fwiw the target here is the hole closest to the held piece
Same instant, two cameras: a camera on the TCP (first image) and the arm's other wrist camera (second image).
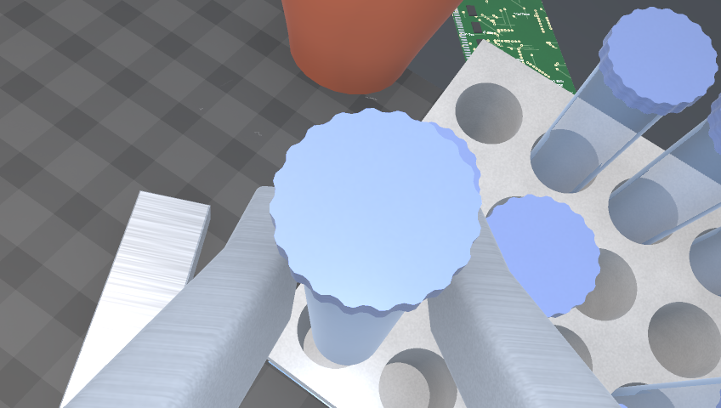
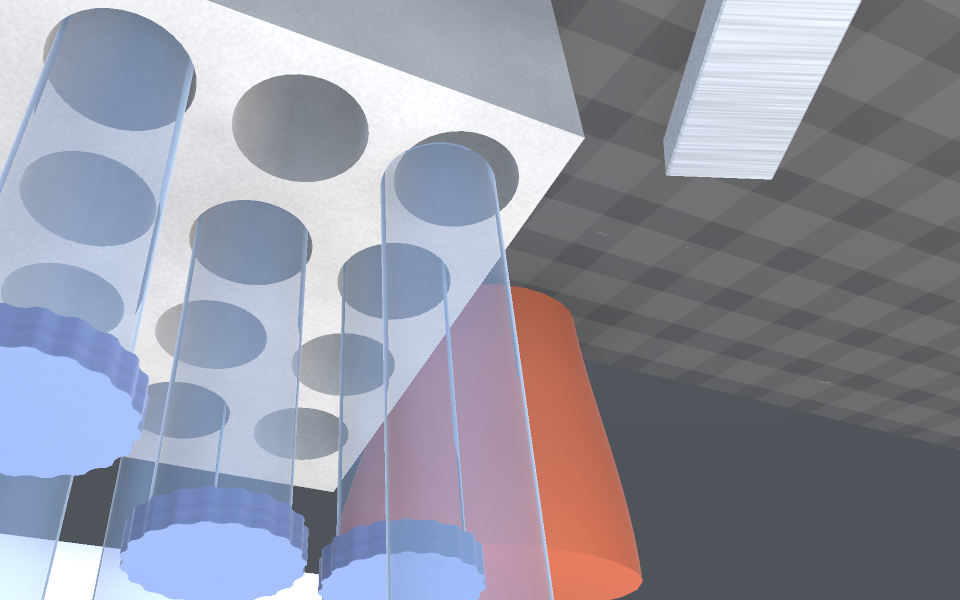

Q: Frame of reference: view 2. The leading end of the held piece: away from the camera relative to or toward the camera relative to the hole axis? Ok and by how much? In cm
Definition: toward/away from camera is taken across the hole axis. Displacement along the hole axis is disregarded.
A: 0.03 cm away
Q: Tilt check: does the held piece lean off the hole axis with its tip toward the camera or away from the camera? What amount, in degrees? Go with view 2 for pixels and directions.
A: 0°
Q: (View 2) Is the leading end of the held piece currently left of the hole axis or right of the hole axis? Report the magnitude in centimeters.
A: 0.38 cm left
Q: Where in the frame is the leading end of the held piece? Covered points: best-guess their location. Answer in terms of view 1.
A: (347, 329)
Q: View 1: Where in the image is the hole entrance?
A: (335, 329)
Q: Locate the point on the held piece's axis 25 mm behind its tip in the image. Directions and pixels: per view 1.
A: (350, 318)
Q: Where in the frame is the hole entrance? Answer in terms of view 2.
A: (456, 181)
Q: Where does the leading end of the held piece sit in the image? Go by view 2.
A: (438, 184)
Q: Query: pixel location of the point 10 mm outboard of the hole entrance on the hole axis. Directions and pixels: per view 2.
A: (460, 215)
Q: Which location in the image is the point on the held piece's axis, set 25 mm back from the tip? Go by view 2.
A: (445, 275)
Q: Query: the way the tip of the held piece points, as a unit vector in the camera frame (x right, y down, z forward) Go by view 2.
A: [-0.08, -0.75, 0.66]
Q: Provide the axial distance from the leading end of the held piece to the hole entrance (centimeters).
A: 0.02
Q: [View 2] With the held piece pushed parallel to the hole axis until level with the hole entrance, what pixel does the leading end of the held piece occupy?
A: (438, 184)
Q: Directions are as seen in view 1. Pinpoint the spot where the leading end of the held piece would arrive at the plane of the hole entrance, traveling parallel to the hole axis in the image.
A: (347, 329)
